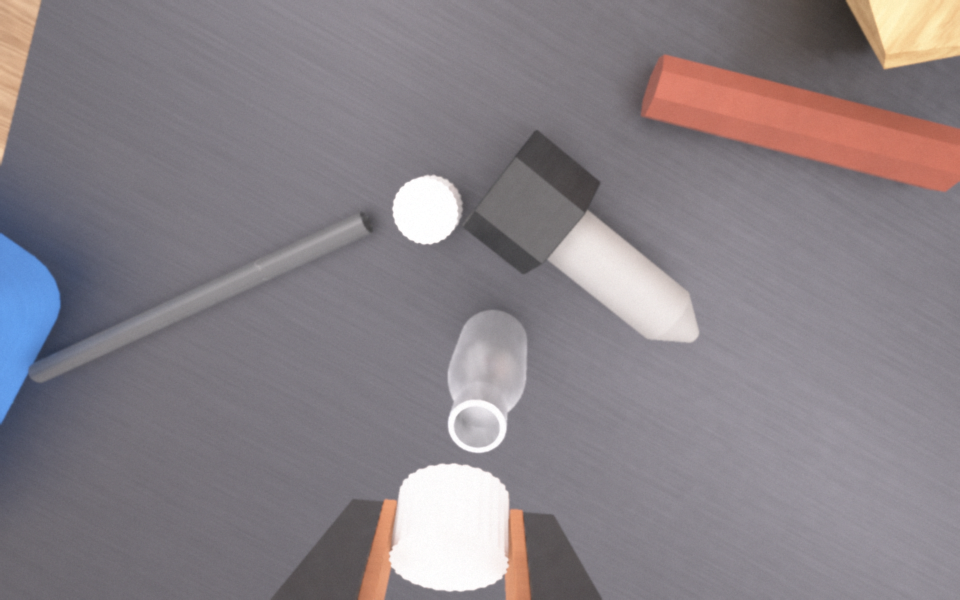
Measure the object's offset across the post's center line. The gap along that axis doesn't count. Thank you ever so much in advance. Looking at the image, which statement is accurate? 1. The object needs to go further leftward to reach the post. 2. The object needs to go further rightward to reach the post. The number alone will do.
2
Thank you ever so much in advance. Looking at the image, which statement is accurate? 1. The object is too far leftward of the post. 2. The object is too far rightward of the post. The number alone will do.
1
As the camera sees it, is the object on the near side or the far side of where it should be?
the near side
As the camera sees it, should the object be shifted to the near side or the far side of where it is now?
the far side
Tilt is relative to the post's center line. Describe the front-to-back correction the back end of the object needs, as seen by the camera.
Leaning toward the camera
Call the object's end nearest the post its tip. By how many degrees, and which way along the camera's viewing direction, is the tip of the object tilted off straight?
21° toward the camera
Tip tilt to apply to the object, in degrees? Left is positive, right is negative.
-7°
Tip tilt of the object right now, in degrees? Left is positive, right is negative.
+7°
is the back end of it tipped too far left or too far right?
right
